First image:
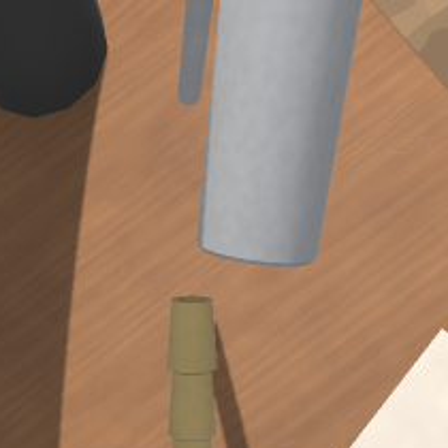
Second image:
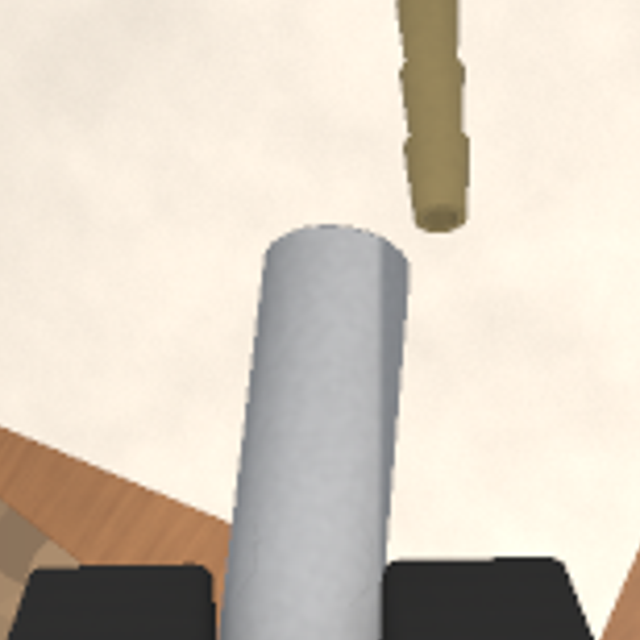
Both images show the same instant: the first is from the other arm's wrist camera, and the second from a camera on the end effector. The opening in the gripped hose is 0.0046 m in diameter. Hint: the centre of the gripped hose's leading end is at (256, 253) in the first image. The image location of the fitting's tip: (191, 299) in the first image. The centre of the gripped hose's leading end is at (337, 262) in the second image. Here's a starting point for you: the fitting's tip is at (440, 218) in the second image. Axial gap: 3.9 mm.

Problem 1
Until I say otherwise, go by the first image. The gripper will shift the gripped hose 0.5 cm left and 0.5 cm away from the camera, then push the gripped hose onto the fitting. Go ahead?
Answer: No. Swing the gripped hose's back end 6° left and 3° away from the camera, pivoting on its leading end. Then make that move, and guide it straight on.
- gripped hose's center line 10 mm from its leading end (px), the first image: (279, 87)
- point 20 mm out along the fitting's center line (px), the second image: (459, 521)
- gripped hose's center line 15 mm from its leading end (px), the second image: (313, 494)
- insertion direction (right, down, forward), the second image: [-0.01, -0.93, 0.36]
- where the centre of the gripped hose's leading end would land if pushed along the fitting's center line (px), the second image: (335, 205)
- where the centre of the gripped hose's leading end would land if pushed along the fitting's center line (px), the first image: (254, 311)
